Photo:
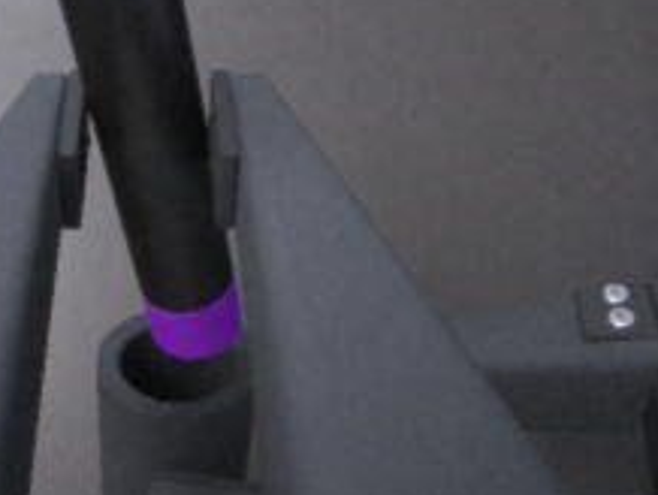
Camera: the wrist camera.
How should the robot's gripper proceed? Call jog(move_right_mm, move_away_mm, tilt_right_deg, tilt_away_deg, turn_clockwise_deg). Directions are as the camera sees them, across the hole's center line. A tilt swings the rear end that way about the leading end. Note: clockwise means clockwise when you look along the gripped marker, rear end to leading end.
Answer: jog(-3.2, 1.7, 10, 10, 0)
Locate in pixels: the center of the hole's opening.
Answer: x=178, y=359
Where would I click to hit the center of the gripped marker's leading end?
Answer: x=197, y=325
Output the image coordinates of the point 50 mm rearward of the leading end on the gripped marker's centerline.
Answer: x=146, y=106
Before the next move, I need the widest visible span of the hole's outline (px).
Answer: 117 px
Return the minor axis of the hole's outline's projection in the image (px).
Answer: 79 px
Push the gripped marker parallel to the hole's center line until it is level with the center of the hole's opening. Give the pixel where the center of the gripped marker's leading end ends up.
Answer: x=195, y=365
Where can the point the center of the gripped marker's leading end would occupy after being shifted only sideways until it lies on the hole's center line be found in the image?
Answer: x=179, y=319
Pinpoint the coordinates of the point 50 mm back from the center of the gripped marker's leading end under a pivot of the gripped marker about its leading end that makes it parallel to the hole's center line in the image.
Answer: x=208, y=72
